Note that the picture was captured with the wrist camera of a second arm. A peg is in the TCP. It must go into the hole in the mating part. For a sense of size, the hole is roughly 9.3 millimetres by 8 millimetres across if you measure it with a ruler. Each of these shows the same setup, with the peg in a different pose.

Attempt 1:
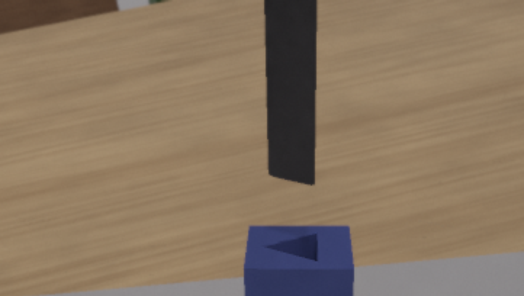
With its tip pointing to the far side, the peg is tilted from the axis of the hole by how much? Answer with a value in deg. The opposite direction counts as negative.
0.0

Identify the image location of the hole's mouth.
(299,246)

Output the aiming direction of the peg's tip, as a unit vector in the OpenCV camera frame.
[0.00, 0.83, 0.56]

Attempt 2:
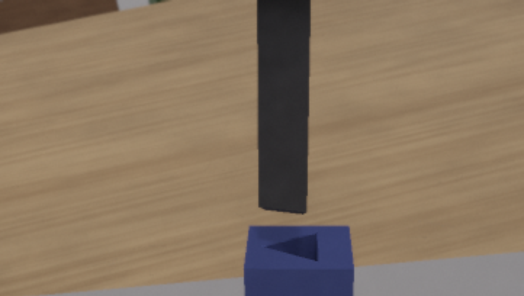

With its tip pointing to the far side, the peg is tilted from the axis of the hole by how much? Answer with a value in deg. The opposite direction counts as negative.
-10.9

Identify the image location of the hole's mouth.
(299,246)

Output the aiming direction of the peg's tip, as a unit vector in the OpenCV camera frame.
[-0.01, 0.92, 0.39]

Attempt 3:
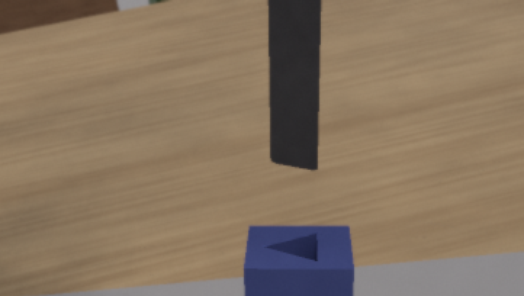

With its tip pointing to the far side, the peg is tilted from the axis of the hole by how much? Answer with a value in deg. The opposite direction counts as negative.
-0.1

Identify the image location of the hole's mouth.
(299,246)

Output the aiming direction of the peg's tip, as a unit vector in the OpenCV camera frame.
[-0.01, 0.83, 0.56]

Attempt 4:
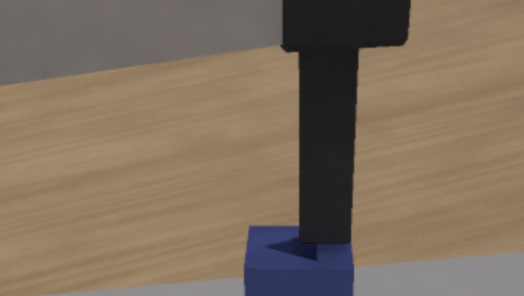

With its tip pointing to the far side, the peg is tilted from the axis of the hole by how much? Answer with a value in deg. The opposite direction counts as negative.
0.0

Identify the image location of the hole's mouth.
(299,246)

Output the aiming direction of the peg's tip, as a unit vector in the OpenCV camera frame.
[0.00, 0.83, 0.56]

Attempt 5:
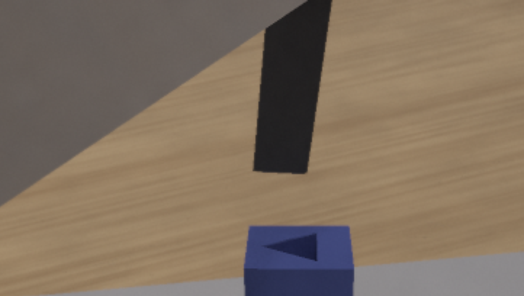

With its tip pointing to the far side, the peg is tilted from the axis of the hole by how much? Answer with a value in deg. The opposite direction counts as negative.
11.9

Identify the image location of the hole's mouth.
(299,246)

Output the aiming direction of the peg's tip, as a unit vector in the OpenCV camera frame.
[-0.12, 0.69, 0.71]

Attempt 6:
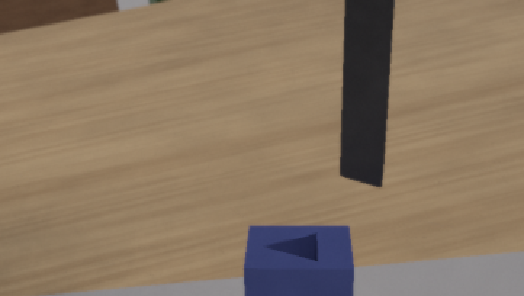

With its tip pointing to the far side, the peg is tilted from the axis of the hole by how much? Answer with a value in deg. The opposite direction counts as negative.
0.0

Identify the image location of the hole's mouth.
(299,246)

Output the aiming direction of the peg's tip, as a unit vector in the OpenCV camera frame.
[0.00, 0.83, 0.56]
